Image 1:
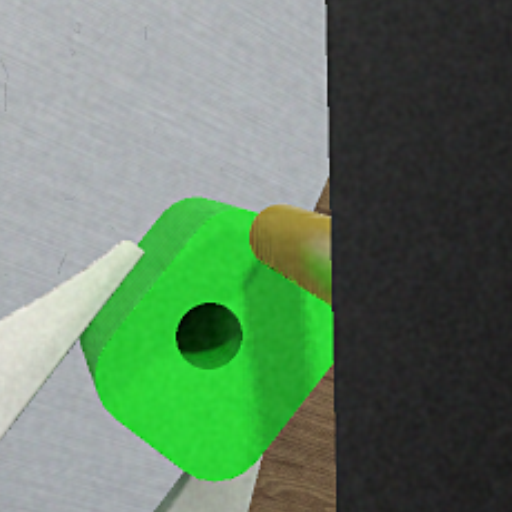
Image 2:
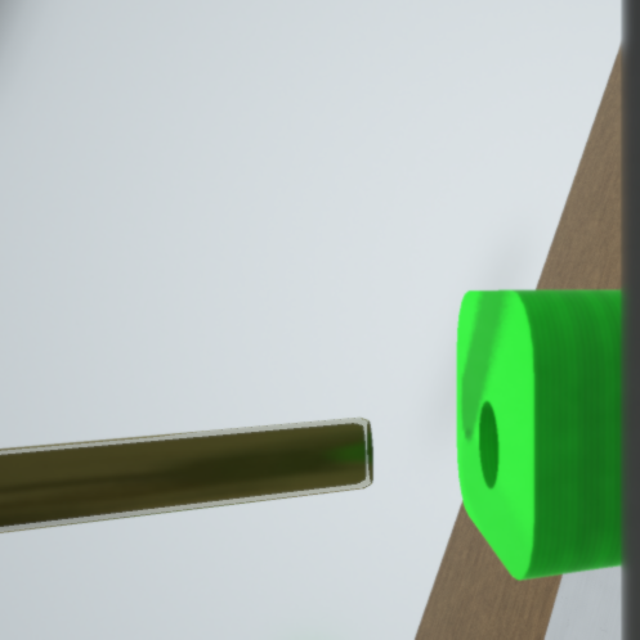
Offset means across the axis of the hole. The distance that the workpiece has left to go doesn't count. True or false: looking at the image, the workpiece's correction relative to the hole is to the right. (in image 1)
False
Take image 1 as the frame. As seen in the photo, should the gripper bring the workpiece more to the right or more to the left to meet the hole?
It should bring it more to the left.
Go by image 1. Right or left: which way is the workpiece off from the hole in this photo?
It's off to the right.
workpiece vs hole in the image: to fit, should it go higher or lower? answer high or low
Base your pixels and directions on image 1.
low
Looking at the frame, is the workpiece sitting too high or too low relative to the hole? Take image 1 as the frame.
Too high
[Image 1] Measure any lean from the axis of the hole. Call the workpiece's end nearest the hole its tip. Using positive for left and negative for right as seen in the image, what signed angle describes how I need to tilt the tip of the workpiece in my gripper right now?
2°
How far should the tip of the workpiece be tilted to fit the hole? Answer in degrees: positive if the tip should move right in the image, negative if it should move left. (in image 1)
-2°
